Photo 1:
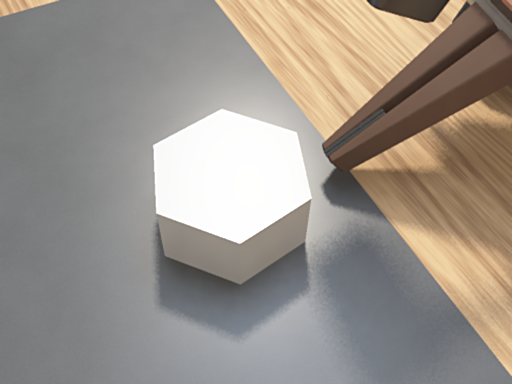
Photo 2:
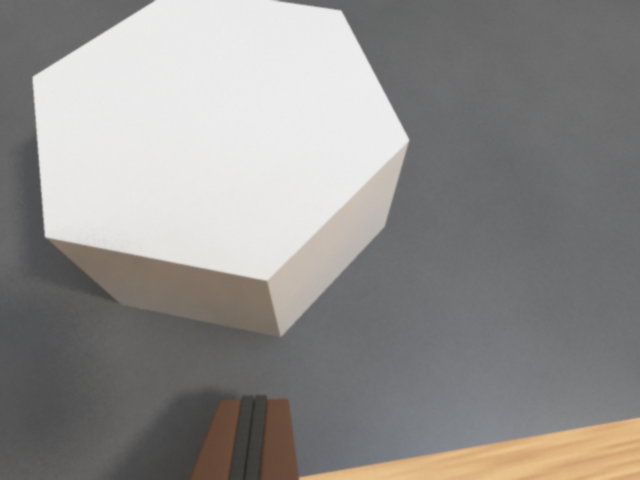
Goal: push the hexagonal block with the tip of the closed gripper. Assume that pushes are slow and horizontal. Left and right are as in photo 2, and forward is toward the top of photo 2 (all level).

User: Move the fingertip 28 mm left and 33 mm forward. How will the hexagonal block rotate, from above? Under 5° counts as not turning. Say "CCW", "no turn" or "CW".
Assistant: CW

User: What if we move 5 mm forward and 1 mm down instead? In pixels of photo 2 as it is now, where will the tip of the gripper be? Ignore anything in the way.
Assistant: (259, 395)

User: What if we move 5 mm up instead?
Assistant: (254, 420)
